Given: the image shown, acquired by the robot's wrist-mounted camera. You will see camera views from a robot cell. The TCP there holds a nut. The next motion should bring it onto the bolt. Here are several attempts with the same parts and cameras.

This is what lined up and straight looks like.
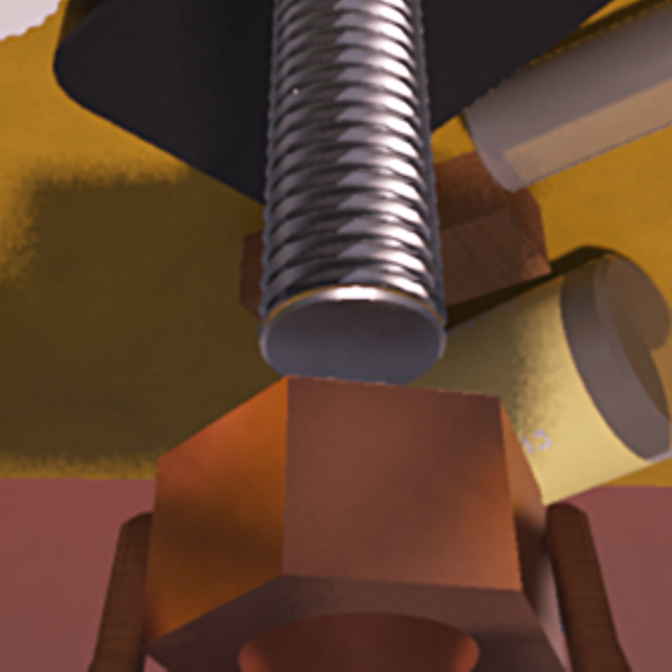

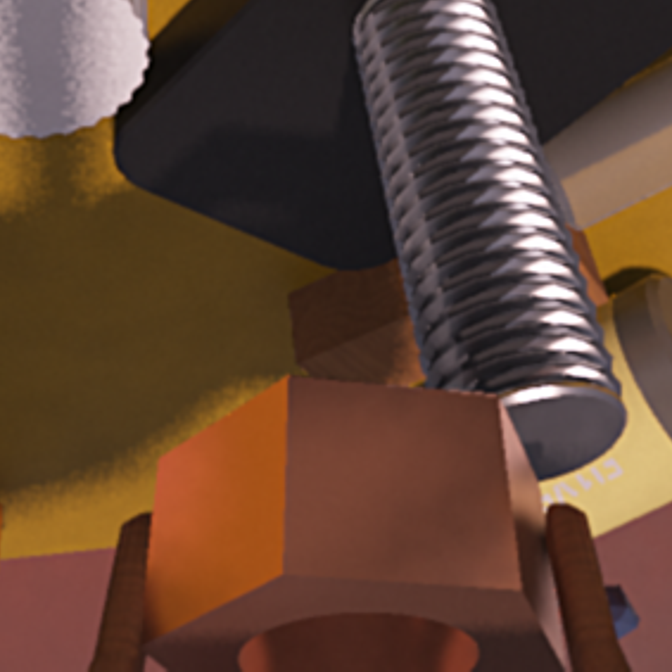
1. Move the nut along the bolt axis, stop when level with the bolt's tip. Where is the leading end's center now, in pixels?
(352, 449)
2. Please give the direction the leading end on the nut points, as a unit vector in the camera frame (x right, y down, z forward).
[-0.03, -0.71, 0.70]

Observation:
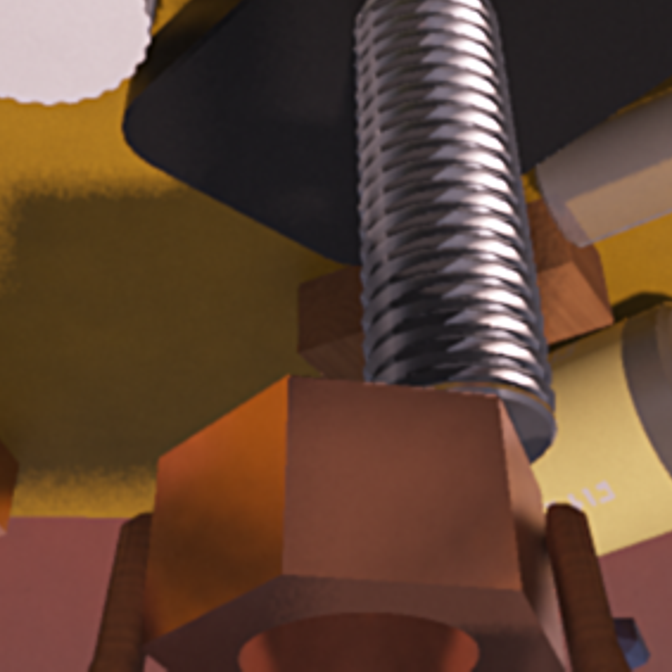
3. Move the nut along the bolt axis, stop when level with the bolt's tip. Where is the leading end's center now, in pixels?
(354, 421)
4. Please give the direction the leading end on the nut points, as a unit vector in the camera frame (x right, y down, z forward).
[-0.03, -0.71, 0.70]
